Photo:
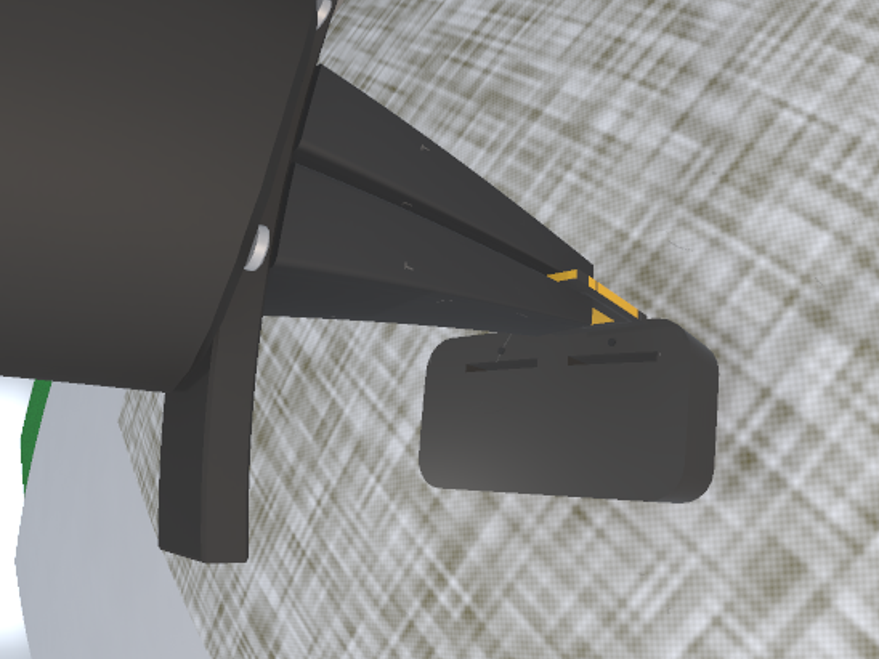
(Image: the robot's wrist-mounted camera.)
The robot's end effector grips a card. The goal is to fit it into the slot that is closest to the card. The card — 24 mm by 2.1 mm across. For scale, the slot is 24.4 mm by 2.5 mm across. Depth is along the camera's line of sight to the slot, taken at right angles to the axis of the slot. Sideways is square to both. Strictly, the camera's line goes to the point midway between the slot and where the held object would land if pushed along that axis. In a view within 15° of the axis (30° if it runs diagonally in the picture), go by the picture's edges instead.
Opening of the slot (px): (610, 358)
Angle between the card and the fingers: 9 deg
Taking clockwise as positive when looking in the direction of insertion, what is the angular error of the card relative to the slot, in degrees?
-3°
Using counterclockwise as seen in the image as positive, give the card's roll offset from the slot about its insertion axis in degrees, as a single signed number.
3
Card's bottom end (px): (600, 326)
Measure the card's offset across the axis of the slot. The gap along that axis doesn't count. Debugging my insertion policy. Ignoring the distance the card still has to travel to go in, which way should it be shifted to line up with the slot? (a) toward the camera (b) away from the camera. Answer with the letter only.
a
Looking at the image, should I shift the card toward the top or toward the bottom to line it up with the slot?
Shift it toward the bottom of the image.
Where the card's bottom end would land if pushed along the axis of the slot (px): (610, 331)
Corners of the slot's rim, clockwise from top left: (568, 356), (657, 351), (656, 361), (567, 365)
